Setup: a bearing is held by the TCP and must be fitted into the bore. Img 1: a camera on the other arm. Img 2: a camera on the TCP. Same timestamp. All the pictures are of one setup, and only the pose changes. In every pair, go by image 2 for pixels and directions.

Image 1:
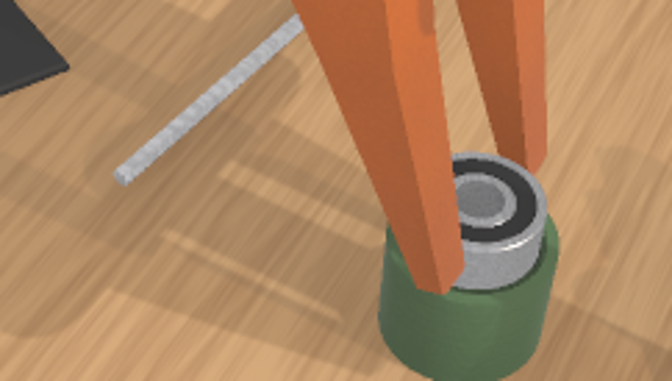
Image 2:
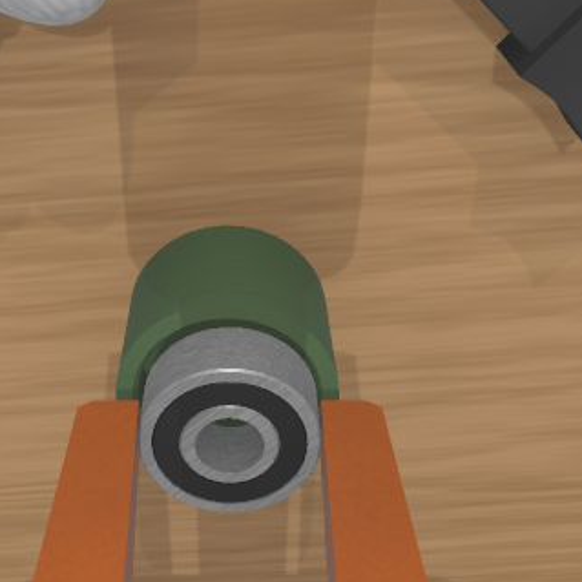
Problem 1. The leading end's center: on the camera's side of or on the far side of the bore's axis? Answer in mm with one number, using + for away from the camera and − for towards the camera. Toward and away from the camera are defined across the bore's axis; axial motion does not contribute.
0

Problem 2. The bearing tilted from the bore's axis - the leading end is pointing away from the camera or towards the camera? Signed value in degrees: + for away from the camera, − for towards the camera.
0

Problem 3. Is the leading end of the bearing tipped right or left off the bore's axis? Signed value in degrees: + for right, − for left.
0

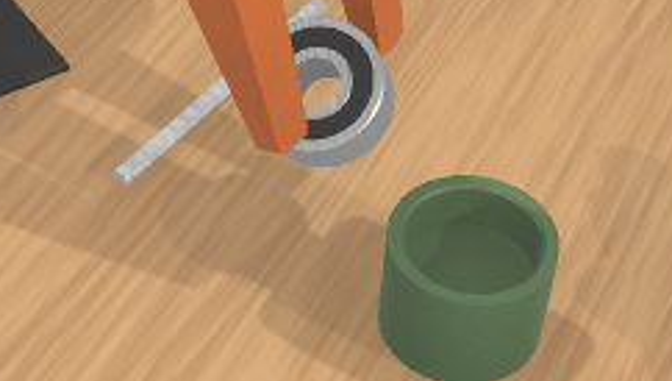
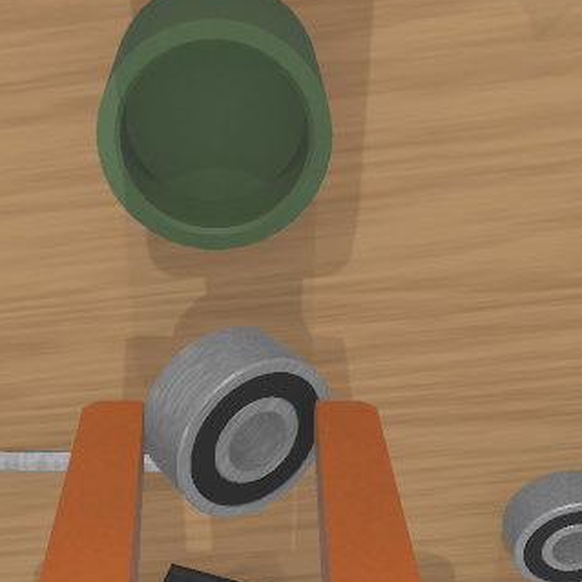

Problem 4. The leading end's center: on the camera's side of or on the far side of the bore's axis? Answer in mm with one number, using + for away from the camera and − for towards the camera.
28

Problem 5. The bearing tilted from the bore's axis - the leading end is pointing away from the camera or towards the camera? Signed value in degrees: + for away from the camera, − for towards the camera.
3

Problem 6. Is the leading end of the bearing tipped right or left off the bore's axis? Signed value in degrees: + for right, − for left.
-31

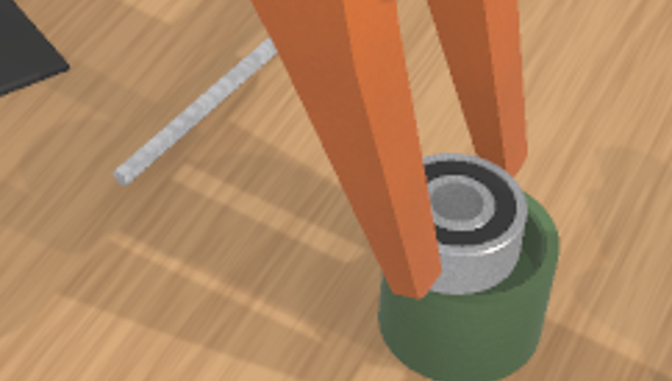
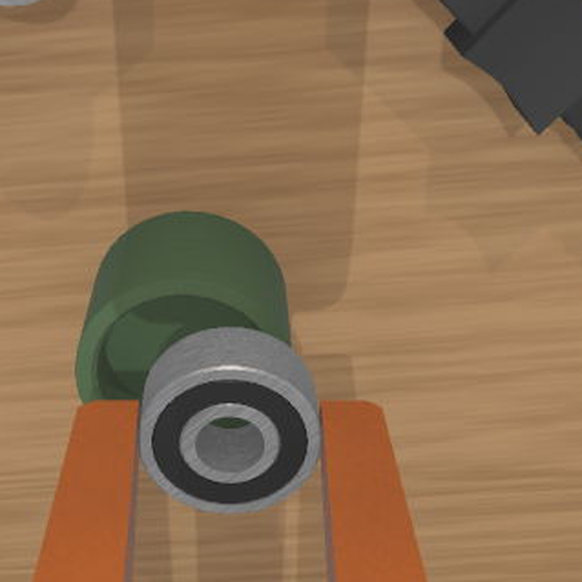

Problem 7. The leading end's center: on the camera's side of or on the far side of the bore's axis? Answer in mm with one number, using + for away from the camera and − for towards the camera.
1

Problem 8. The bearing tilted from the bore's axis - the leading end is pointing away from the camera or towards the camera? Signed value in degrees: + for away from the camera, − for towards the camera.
0

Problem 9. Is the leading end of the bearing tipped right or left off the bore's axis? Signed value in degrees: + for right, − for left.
0

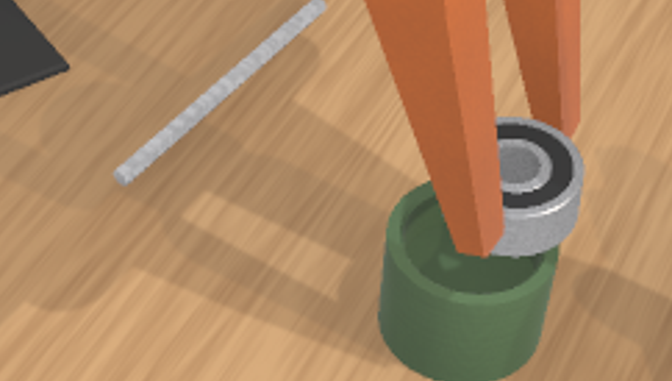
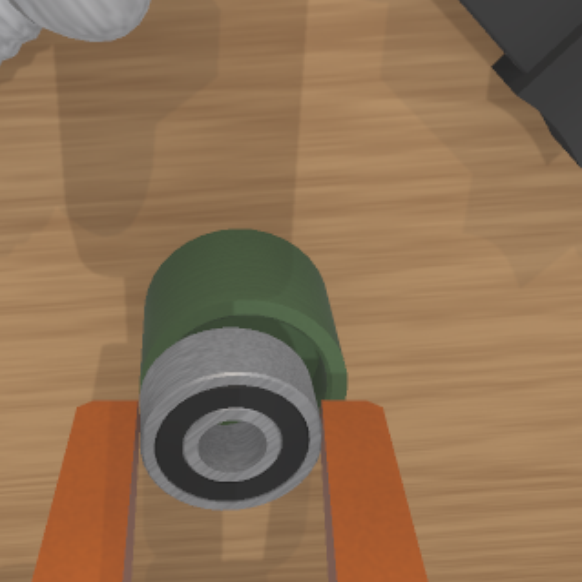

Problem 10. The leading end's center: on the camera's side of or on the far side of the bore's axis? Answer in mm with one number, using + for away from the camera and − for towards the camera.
-4

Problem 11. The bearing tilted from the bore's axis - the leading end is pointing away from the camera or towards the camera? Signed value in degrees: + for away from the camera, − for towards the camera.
-3

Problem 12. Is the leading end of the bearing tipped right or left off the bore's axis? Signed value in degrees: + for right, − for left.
-2

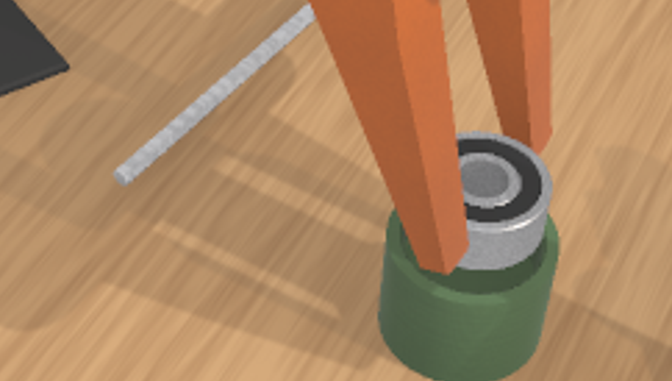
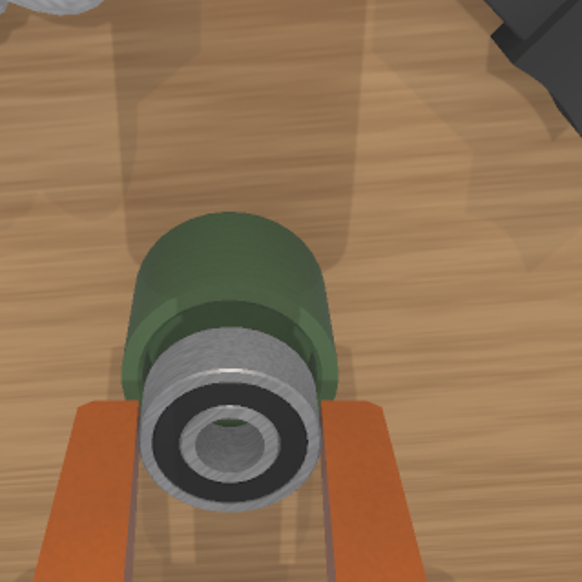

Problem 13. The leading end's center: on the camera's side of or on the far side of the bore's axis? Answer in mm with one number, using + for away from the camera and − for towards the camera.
0

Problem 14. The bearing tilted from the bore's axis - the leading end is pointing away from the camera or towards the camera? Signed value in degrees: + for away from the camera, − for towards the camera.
0

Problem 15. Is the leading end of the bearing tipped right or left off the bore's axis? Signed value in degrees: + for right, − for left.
0
